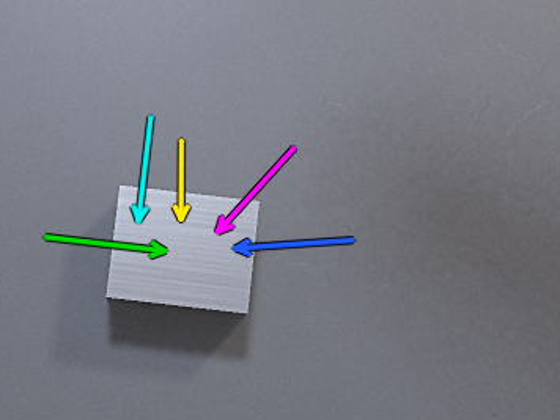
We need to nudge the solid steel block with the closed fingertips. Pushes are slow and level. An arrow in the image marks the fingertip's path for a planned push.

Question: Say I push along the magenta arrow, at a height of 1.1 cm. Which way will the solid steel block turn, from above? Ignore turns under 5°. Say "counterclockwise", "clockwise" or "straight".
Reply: clockwise
